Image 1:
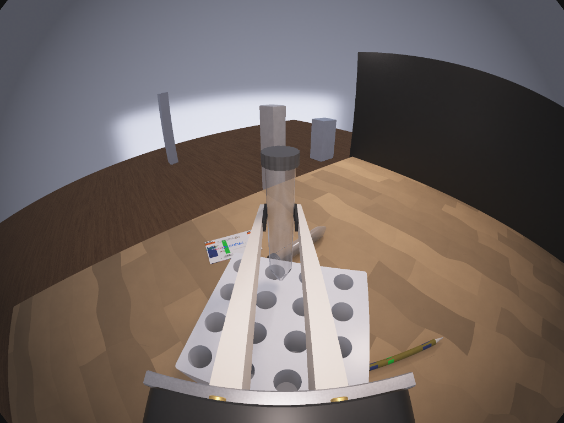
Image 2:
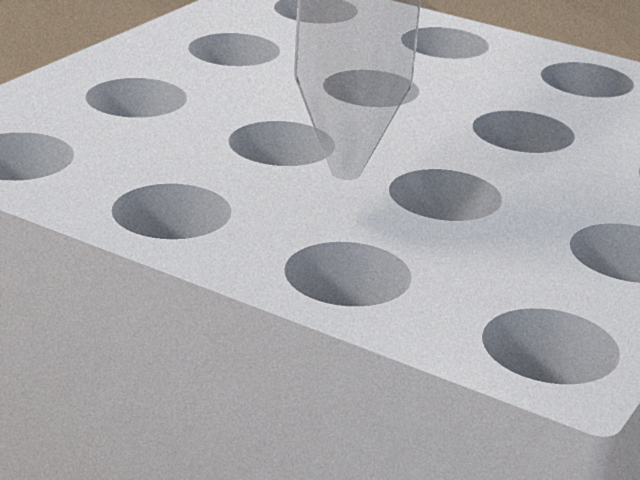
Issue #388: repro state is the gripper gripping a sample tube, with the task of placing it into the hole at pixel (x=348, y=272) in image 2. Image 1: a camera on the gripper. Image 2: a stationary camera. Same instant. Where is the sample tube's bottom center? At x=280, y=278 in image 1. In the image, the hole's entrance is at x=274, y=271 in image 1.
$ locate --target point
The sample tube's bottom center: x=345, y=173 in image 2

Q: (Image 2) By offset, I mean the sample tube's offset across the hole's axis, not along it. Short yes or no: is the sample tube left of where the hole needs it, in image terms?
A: Yes

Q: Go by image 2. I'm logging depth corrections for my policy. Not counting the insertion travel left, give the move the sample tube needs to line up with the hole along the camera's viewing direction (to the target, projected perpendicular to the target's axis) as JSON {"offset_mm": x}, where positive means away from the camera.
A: {"offset_mm": -17.5}

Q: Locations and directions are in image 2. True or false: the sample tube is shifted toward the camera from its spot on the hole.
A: False
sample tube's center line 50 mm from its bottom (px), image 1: x=280, y=238
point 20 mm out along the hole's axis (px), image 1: x=274, y=258
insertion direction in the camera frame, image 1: [0.00, 0.83, 0.55]
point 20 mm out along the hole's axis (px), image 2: x=357, y=160
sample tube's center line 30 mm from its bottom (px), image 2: x=359, y=3
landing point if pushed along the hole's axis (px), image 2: x=342, y=221
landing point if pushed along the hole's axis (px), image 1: x=280, y=284
